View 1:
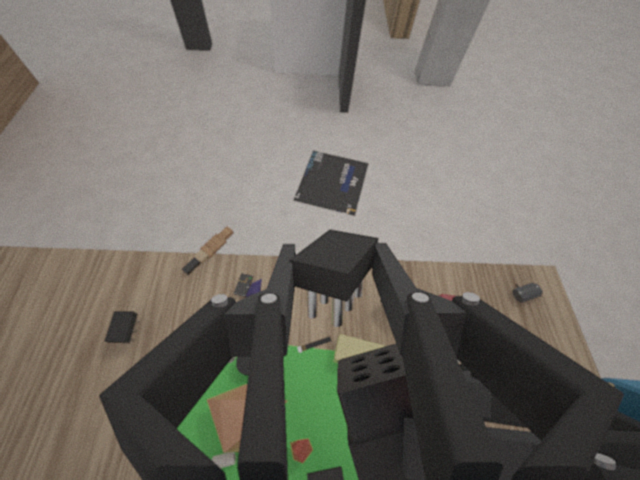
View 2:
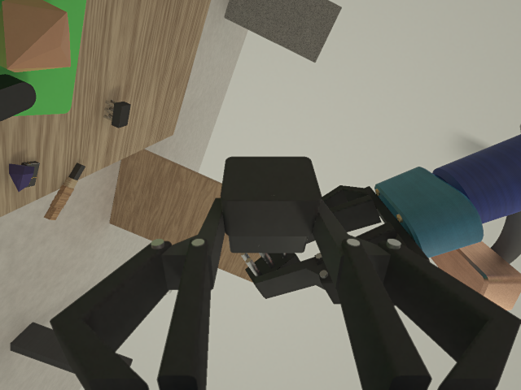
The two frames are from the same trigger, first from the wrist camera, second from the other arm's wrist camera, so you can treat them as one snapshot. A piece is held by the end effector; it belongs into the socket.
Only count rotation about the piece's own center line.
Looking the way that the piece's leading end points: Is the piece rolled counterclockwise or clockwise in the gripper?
Clockwise

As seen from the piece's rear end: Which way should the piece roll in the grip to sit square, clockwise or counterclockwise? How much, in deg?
Counterclockwise, 27.9°

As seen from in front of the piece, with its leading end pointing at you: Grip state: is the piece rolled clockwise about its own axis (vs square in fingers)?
No

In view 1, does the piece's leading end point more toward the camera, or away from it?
Away

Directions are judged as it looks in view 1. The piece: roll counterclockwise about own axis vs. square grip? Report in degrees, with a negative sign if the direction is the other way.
-27.9
